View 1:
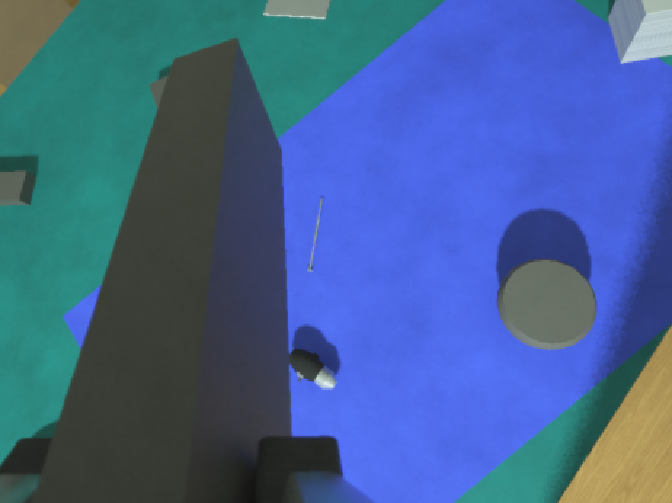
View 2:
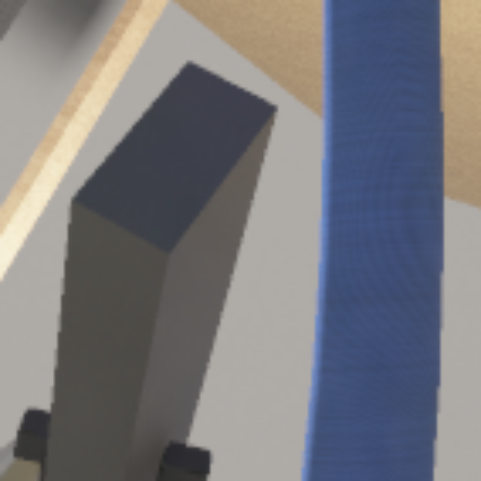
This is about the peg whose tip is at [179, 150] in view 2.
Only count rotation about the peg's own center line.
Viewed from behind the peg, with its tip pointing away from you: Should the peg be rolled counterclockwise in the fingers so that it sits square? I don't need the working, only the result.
No
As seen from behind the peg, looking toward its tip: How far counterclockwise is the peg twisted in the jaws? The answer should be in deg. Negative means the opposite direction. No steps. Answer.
19
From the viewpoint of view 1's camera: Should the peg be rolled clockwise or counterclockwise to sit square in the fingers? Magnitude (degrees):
Clockwise, 19 degrees
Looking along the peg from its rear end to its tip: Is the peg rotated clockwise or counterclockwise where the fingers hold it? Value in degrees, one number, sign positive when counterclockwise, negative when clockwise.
19
